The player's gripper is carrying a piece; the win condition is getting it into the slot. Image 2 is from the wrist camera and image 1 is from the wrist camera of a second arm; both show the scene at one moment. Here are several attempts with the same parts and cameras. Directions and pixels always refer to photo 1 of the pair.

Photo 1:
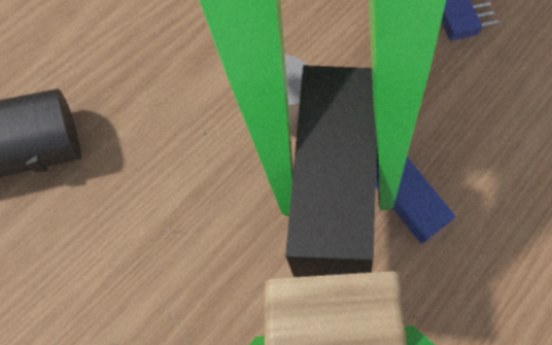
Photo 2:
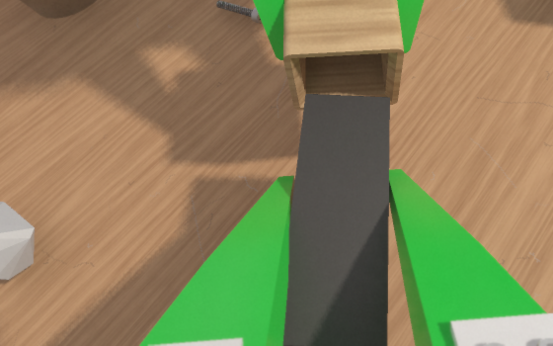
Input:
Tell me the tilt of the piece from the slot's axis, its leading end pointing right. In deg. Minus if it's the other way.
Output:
-6
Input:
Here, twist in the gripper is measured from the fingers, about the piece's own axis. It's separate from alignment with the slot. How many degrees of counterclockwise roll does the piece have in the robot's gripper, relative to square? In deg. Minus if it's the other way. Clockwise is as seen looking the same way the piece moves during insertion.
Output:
0
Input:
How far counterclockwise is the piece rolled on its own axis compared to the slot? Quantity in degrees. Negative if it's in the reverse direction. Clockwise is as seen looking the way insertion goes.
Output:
-1
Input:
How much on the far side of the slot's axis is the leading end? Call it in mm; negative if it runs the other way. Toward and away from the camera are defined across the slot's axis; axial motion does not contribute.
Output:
5.0
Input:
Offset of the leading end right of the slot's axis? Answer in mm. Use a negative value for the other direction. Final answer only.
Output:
-0.3
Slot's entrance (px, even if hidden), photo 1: (333, 294)
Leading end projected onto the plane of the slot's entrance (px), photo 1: (332, 299)

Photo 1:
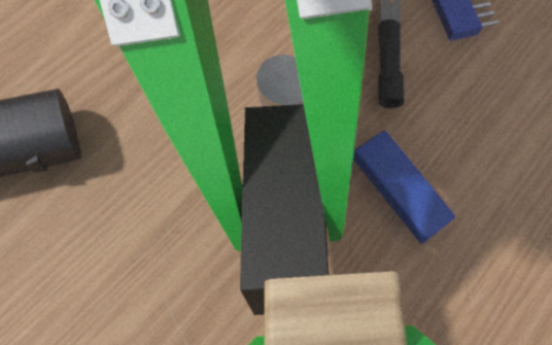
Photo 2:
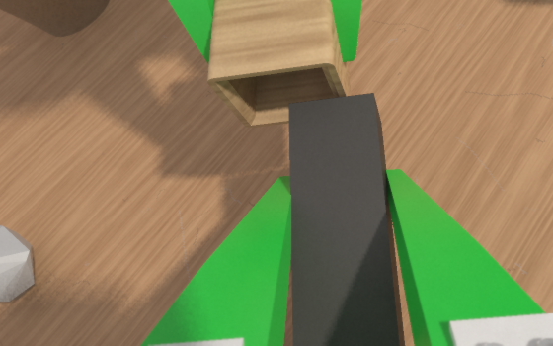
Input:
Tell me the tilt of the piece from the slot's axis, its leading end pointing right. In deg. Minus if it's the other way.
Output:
0
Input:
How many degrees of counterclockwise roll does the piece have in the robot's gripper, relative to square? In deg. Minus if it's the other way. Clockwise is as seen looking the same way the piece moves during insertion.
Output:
8
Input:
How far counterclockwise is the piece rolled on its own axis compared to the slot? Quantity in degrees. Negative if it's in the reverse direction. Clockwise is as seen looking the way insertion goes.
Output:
-1
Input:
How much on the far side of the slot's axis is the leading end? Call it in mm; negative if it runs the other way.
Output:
10.3
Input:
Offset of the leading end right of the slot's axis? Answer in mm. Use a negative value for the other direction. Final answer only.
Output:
-12.0
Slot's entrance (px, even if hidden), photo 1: (333, 294)
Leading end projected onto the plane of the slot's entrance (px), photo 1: (288, 306)

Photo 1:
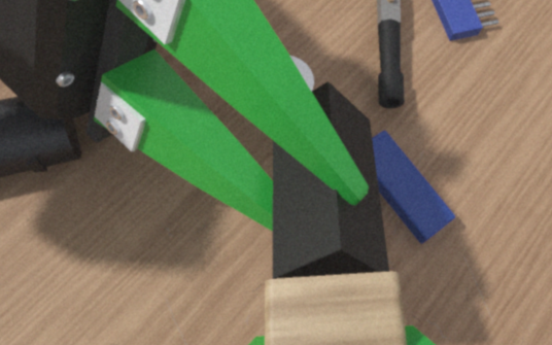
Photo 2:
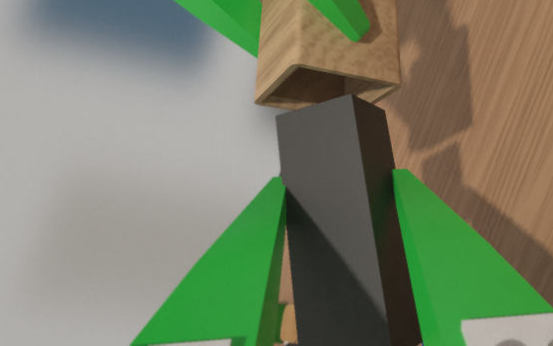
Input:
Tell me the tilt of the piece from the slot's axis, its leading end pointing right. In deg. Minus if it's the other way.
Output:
0
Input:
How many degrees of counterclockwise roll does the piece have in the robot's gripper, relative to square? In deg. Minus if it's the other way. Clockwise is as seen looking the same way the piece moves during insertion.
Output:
26
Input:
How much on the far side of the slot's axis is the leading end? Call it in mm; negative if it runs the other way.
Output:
2.2
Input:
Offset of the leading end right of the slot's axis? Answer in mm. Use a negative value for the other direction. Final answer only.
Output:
0.1
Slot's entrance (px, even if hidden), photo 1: (333, 294)
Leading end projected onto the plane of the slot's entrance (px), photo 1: (333, 296)

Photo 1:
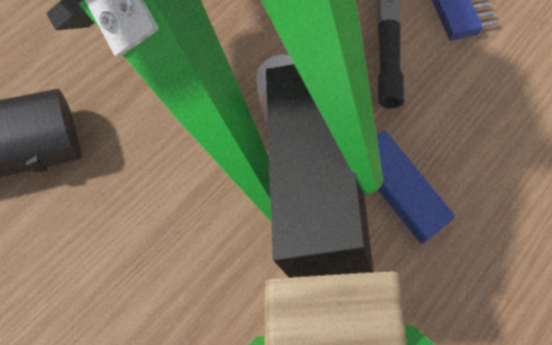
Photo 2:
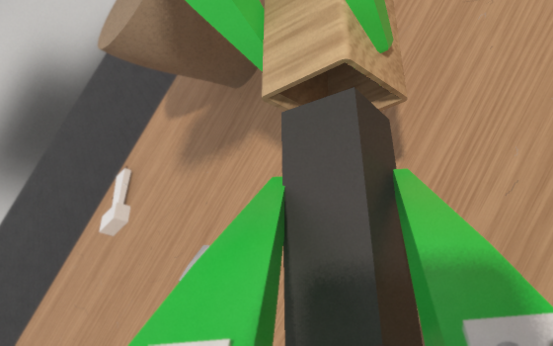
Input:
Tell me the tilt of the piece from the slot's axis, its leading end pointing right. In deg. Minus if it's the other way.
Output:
2
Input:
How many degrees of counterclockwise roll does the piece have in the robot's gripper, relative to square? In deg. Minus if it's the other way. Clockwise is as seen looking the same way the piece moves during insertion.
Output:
27
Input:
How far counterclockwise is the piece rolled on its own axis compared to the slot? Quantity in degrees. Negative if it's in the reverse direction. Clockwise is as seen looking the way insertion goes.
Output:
-9
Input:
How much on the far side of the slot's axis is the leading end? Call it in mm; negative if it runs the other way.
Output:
-1.9
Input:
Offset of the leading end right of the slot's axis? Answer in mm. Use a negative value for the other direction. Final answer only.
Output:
-1.3
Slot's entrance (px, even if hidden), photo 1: (333, 294)
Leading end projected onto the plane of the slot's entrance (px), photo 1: (327, 292)
